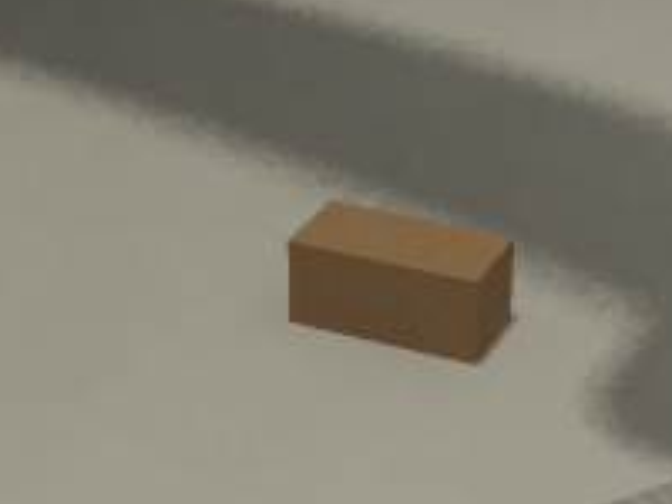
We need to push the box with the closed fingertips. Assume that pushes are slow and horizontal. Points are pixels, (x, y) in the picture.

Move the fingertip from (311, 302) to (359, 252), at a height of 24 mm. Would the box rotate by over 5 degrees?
Yes
